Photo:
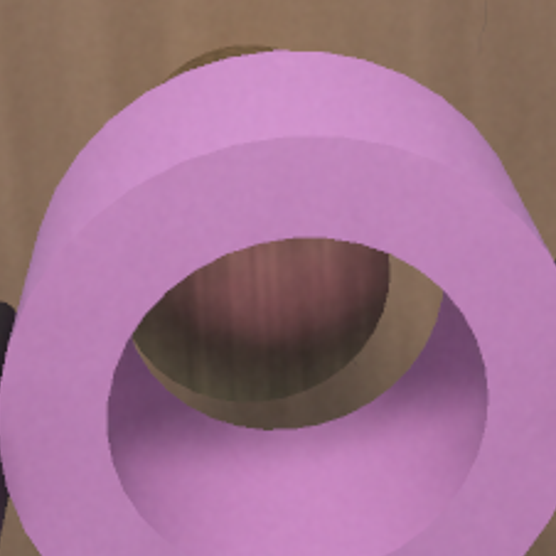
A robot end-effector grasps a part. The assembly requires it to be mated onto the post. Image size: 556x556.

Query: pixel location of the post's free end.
(255, 280)
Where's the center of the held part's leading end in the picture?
(285, 286)
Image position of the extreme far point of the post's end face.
(267, 400)
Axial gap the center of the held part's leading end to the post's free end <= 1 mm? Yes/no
No
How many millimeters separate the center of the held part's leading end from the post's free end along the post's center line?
7.5 mm
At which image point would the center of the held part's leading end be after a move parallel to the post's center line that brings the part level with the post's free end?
(279, 237)
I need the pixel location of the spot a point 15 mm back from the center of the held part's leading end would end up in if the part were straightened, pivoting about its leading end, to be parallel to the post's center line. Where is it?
(300, 412)
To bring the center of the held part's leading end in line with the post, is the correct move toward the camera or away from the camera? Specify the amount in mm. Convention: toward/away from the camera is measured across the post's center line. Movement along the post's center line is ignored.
Away, 3.4 mm
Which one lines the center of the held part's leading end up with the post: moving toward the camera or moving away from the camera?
Away
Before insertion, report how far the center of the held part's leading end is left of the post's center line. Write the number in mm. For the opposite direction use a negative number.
-2.2
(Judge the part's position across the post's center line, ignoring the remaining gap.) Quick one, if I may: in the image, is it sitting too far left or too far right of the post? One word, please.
right
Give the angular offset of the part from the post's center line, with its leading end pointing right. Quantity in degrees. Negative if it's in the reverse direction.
0.0
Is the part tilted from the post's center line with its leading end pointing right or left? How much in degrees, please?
0.0 degrees
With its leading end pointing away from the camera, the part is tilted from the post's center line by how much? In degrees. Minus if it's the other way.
0.0
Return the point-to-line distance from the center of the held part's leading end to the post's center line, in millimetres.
4.0 mm
